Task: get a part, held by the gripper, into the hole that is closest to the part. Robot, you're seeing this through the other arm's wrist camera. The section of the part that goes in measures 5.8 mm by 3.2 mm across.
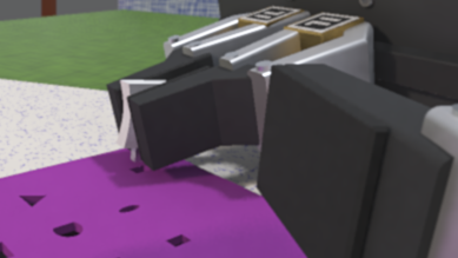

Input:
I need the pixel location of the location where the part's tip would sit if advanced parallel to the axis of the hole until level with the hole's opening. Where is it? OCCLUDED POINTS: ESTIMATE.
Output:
[139, 168]

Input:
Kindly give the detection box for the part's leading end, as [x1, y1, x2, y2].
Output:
[130, 158, 150, 162]

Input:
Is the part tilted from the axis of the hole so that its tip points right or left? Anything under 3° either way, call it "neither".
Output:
neither

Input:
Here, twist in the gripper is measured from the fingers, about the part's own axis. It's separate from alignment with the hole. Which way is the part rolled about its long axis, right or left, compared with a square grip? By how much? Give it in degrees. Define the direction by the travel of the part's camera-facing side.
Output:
Can't tell exactly from this view: somewhere between 14° left and 19° right. I'd look again from closer, or from another side.

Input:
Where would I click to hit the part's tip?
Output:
[140, 160]

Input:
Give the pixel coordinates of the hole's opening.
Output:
[140, 169]

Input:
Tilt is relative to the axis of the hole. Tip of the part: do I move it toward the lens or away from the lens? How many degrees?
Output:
Away from the lens, 5°

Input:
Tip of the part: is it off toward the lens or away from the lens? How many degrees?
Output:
Toward the lens, 5°

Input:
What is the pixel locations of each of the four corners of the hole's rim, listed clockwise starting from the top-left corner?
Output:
[129, 169], [143, 165], [151, 169], [136, 173]

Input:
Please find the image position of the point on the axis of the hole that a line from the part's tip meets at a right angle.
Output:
[140, 160]

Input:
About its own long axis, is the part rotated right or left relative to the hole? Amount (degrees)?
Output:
Can't tell exactly from this view: probably between 31° left and 1° right. I'd look again from closer, or from another side.
